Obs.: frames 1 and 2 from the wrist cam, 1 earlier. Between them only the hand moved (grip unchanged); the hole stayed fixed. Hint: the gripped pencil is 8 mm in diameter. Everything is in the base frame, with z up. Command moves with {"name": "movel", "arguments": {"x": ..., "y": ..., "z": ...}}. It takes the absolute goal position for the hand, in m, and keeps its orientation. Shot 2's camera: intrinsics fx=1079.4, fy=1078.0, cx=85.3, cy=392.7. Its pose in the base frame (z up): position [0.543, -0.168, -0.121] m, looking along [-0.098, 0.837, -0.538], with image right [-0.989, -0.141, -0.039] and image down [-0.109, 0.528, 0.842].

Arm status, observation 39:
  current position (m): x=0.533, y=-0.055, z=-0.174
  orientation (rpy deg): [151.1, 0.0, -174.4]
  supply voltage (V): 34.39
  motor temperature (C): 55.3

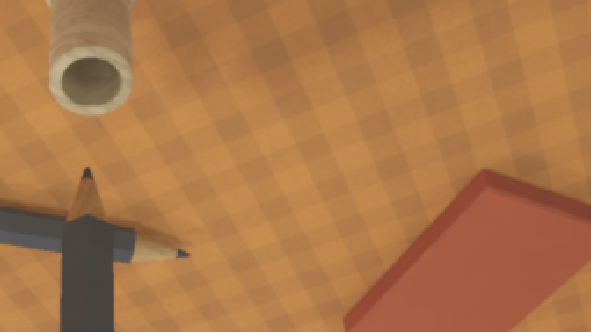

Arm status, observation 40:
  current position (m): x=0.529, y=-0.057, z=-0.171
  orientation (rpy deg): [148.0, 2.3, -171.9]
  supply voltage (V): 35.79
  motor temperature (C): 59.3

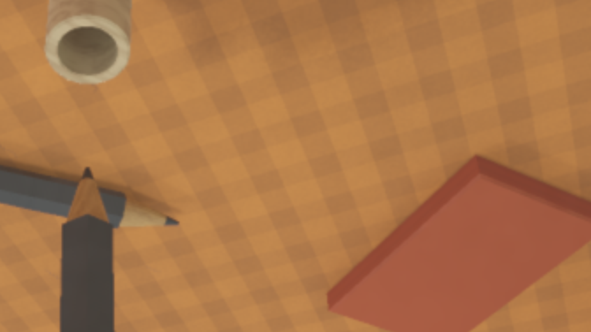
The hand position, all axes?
x=0.529, y=-0.057, z=-0.171
